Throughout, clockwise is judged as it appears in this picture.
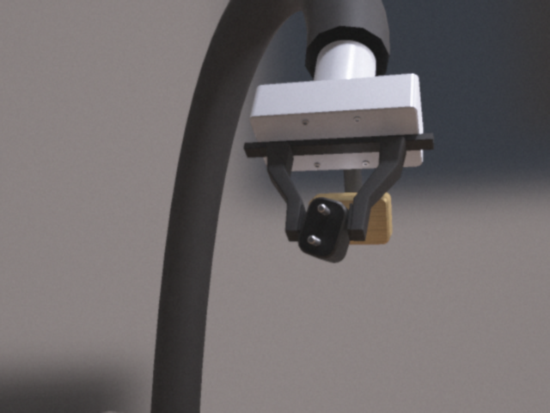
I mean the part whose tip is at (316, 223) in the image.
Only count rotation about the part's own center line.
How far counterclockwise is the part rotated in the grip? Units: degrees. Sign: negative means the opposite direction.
-17
